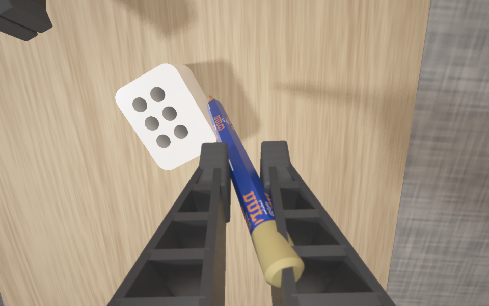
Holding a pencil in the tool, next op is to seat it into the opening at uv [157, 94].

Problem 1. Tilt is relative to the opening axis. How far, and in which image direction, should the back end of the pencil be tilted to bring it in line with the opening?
13.0° to the left

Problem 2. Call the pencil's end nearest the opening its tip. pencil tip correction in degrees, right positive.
13.0

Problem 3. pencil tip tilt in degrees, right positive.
-13.0

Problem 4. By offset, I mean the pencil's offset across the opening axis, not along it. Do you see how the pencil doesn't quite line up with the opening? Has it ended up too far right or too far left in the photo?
It's ended up too far right.

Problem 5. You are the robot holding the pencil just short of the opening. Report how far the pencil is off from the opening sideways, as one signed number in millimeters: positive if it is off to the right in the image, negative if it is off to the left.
+32.2 mm

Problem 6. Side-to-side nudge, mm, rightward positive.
-32.2 mm

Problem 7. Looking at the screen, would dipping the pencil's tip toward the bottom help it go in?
Yes
